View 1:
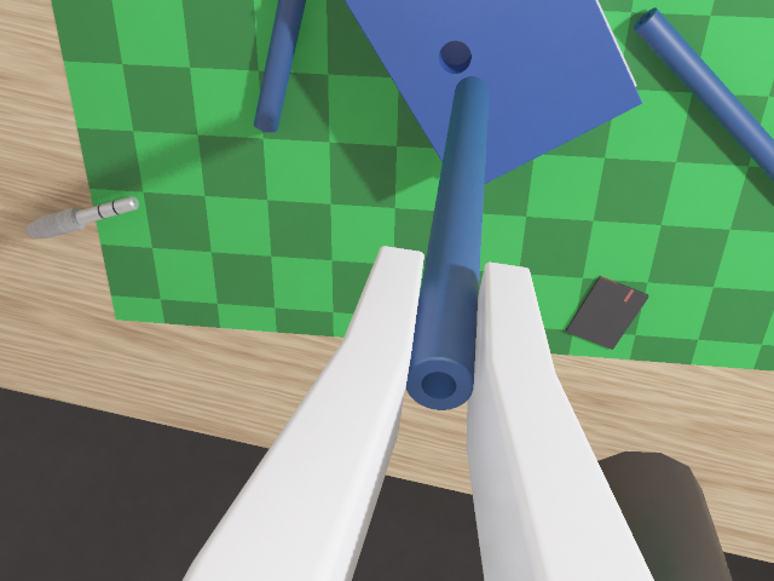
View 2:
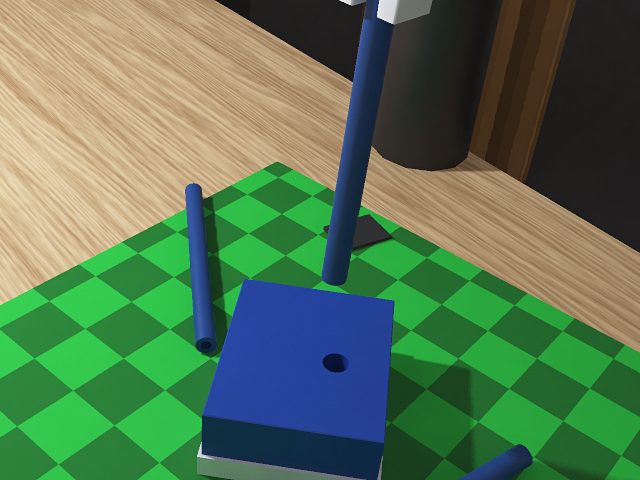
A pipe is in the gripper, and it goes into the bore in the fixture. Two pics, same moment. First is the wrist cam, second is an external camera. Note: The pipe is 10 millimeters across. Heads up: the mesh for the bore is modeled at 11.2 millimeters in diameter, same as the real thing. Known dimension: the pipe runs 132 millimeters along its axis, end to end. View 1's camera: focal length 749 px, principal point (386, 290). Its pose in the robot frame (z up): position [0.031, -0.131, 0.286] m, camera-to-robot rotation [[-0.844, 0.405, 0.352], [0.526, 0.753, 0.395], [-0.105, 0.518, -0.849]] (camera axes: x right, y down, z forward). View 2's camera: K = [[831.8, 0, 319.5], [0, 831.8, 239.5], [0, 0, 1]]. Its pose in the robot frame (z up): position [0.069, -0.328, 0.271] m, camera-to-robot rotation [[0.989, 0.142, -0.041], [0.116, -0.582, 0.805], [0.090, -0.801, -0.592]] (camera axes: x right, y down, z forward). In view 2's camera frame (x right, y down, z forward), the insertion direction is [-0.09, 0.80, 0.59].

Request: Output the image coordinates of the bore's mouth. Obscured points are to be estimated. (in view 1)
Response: (455, 57)

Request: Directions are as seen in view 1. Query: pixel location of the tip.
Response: (471, 93)

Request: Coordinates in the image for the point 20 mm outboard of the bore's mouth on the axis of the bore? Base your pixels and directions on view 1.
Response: (453, 73)

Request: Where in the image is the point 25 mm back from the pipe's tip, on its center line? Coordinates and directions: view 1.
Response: (468, 123)

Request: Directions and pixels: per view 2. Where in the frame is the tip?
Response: (333, 277)

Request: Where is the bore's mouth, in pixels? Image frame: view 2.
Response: (335, 362)

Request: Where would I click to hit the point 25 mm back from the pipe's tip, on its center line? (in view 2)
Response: (343, 225)

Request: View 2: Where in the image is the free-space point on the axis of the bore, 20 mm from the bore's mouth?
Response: (340, 327)

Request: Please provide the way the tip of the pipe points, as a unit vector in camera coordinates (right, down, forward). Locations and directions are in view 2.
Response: [-0.13, 0.80, 0.59]

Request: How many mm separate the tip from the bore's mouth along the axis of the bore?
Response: 42.7 mm

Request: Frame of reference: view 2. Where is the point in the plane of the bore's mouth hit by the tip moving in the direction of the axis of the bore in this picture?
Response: (323, 356)

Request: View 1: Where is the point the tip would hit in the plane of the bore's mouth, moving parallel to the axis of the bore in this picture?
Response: (472, 56)

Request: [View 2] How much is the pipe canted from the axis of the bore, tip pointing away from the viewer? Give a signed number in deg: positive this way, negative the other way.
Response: -1

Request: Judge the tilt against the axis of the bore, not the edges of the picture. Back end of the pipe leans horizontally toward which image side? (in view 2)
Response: Right

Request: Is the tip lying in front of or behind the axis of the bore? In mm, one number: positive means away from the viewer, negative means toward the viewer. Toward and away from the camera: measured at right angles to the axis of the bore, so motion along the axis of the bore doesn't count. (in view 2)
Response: 2.7
